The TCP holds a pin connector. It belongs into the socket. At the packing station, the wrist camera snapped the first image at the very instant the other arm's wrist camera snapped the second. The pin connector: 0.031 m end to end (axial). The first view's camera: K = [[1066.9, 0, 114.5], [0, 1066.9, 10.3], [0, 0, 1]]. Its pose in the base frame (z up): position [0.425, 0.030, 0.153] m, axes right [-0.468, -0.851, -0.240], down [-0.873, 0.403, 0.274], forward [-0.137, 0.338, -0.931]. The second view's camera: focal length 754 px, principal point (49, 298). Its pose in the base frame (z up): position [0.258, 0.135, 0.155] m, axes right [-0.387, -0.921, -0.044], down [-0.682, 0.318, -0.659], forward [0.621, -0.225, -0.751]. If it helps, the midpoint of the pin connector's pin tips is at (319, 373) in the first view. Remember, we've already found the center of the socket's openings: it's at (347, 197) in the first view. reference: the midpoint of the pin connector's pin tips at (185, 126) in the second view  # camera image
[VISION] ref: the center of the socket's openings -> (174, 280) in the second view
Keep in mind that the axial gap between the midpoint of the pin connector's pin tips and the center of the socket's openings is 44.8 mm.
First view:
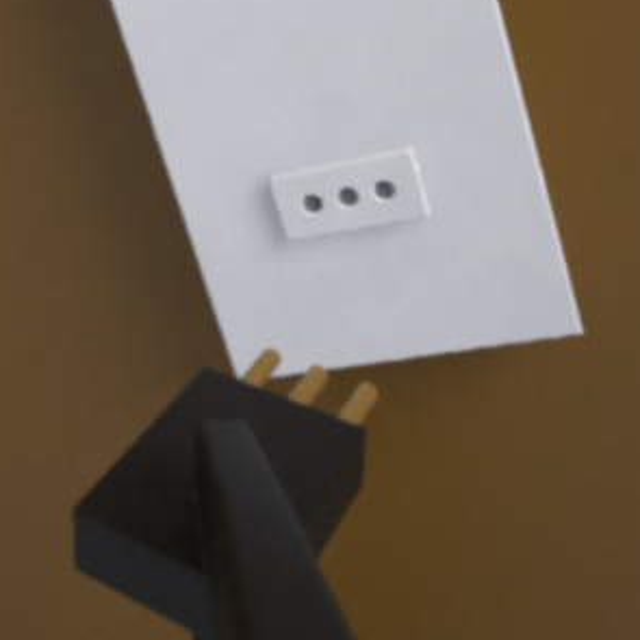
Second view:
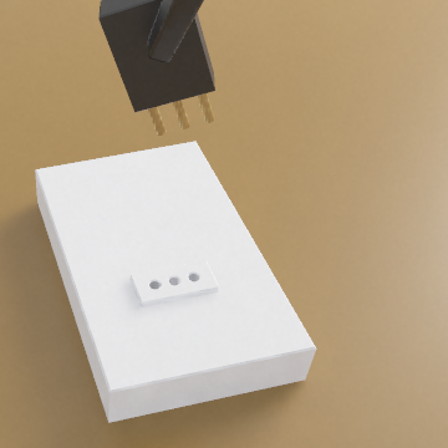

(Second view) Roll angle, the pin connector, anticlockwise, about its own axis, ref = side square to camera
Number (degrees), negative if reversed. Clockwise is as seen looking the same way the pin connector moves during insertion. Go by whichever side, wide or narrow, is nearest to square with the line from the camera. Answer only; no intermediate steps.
-10.2

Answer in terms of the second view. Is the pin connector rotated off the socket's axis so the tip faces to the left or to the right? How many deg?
right, 19.6 degrees

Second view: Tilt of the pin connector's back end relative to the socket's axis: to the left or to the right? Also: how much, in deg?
left, 19.6 degrees

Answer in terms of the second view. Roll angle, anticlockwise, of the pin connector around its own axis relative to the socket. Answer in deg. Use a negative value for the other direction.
-18.6

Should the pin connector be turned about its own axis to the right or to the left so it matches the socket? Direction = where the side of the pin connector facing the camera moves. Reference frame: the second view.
right

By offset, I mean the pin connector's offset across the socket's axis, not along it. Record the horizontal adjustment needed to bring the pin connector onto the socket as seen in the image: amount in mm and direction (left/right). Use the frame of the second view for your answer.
1.5 mm right

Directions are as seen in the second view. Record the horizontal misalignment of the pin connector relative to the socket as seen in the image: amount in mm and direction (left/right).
1.5 mm left

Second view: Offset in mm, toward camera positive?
-2.1 mm

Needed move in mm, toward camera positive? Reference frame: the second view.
2.1 mm

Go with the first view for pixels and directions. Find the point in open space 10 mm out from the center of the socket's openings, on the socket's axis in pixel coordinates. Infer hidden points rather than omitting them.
(344, 231)

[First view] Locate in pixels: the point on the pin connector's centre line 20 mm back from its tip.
(223, 499)

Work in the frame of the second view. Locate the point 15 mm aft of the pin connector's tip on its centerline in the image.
(165, 66)

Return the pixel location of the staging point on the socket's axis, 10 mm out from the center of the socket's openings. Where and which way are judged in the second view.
(177, 252)

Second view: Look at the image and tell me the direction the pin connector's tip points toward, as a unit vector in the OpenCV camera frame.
[0.38, 0.62, 0.69]

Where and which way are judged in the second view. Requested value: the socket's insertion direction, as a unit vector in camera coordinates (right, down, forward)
[0.04, 0.66, 0.75]

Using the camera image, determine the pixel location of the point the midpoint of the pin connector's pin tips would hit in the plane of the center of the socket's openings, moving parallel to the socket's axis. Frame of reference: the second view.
(169, 273)

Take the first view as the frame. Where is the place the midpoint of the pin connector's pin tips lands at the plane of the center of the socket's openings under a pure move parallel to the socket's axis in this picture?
(339, 182)

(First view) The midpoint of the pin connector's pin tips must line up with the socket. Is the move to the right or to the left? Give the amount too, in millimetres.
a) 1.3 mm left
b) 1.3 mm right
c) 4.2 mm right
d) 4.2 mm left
b

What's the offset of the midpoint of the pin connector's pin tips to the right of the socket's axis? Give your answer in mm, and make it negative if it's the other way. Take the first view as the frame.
-1.3
